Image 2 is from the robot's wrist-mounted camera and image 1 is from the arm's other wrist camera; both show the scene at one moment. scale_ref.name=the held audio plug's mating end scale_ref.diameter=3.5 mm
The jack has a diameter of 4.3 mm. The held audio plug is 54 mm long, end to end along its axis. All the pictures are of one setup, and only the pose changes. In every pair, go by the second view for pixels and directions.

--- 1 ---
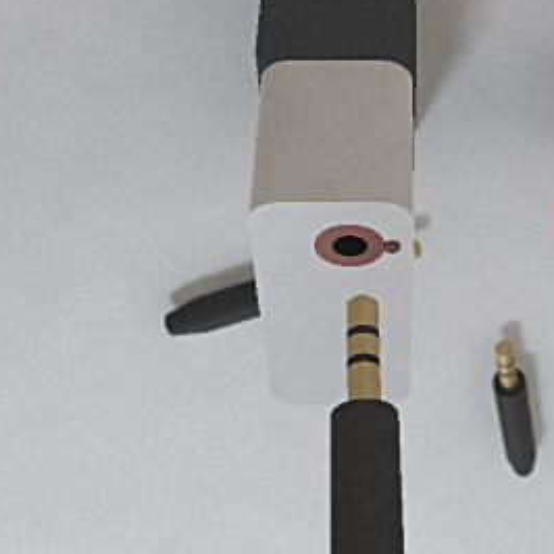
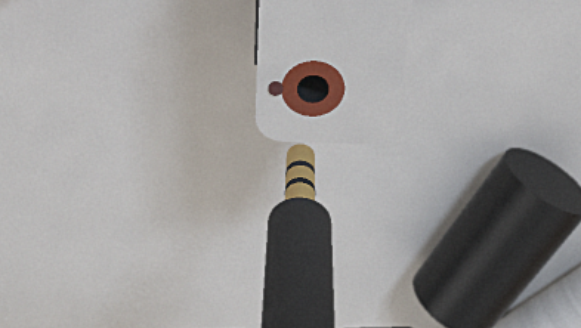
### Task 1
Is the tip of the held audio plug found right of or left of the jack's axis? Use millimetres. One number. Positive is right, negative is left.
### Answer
-2.1
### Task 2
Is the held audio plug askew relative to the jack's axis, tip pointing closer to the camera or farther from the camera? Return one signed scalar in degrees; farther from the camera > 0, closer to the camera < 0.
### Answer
0
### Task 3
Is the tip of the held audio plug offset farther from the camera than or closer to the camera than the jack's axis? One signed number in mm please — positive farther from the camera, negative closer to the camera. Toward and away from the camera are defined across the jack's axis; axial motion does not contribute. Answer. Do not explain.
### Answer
3.4
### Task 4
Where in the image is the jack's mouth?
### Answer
(313, 89)
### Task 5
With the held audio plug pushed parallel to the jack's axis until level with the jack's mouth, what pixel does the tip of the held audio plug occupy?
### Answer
(298, 112)

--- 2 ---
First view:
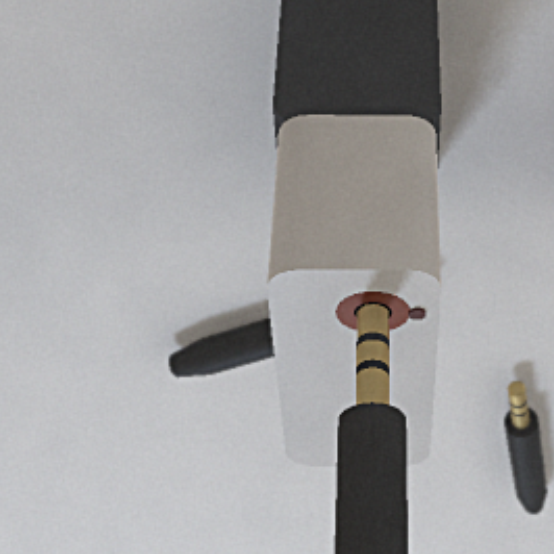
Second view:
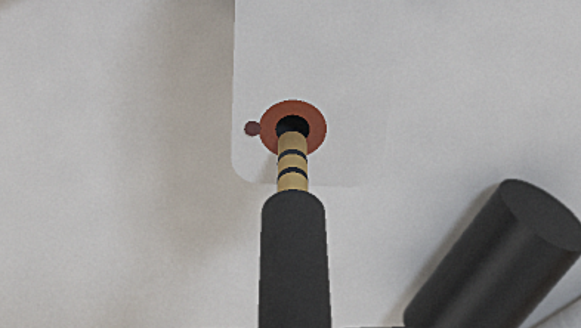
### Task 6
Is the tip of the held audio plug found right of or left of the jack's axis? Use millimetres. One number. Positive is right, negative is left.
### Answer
-0.1
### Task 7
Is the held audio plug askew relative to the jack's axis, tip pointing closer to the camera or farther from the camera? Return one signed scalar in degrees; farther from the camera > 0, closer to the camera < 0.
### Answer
-3
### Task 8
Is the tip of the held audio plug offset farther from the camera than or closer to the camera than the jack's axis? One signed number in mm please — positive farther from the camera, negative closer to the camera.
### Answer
1.3
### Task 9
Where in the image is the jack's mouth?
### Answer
(292, 129)
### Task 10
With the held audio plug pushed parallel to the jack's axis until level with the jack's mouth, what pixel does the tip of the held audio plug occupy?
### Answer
(292, 138)

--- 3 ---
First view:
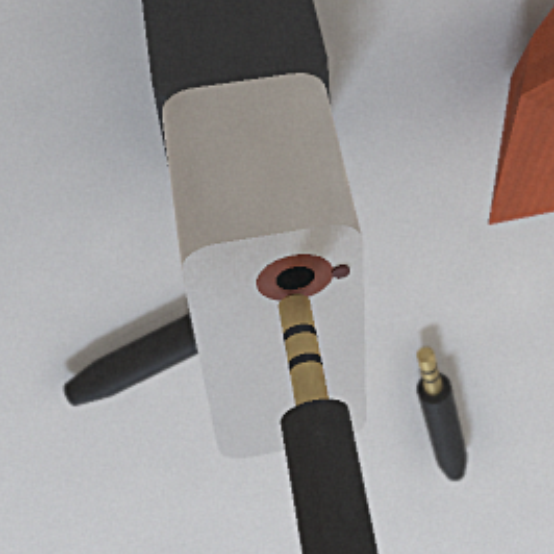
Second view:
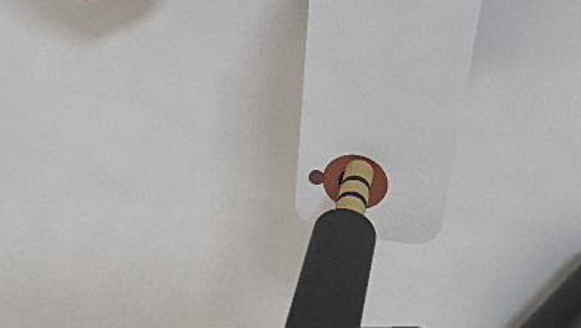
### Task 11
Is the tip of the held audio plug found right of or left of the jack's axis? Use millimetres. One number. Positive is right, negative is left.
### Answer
0.2
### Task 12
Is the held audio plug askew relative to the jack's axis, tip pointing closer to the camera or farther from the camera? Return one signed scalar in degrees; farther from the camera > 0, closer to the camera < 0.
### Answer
2
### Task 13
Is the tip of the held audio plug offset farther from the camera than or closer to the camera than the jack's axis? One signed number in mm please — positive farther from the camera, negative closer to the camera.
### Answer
-2.7
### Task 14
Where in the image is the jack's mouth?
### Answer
(355, 182)
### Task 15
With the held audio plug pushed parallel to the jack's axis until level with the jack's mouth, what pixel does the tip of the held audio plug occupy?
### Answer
(360, 165)

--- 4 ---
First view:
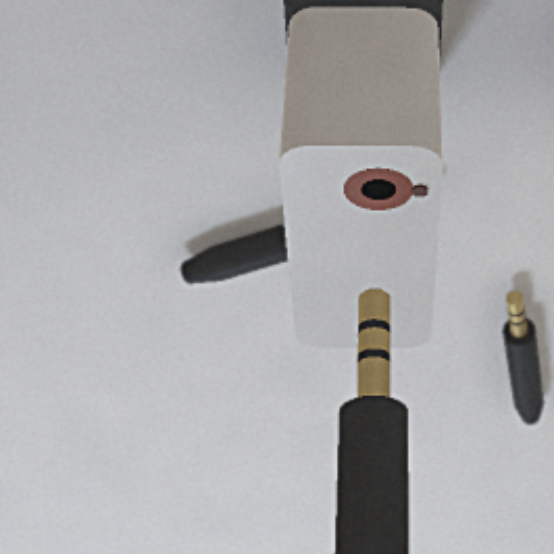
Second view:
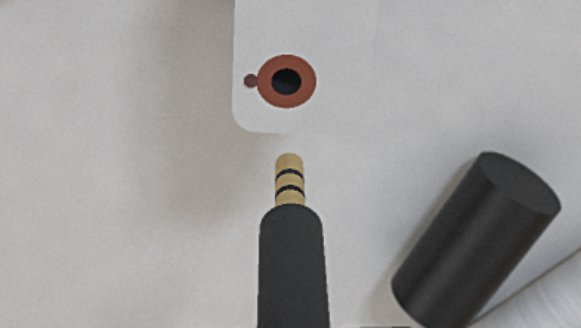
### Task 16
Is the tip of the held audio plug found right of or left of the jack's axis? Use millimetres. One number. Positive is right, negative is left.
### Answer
0.1
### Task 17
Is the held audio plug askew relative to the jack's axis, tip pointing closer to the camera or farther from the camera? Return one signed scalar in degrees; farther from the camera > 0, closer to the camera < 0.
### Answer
0
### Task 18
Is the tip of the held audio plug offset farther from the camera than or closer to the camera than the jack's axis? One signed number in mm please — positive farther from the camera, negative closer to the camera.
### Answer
3.0
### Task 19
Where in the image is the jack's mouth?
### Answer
(286, 81)
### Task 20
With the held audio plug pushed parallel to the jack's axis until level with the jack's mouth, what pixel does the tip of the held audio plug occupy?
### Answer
(287, 100)
